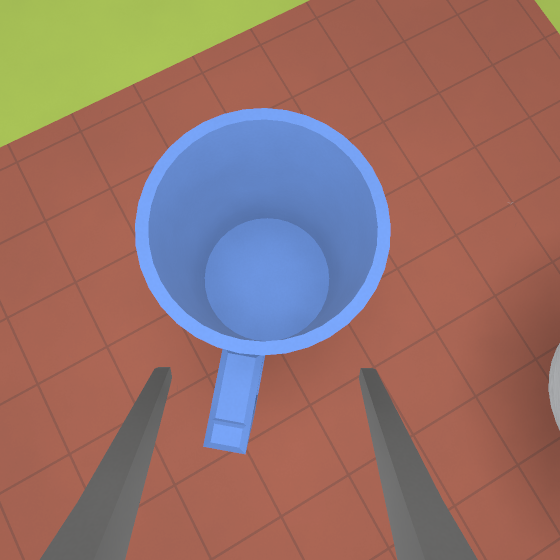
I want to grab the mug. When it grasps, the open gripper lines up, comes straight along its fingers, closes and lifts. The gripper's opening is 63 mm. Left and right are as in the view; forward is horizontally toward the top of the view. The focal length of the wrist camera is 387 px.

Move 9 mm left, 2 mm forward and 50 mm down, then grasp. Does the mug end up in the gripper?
Yes.
